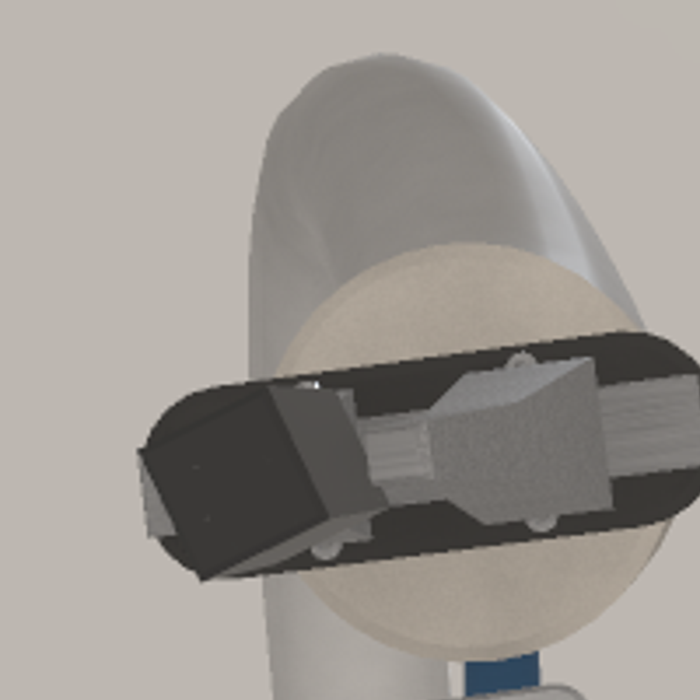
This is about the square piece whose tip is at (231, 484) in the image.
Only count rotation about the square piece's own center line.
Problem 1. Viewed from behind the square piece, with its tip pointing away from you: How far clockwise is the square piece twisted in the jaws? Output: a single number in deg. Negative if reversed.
18
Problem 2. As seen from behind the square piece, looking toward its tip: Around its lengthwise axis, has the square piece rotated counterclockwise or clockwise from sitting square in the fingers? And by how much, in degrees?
Clockwise, 18°
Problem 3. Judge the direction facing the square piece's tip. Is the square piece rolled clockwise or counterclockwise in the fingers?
Counterclockwise
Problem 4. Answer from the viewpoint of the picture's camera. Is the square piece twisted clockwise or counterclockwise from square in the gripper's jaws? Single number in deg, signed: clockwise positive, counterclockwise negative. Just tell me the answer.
-18
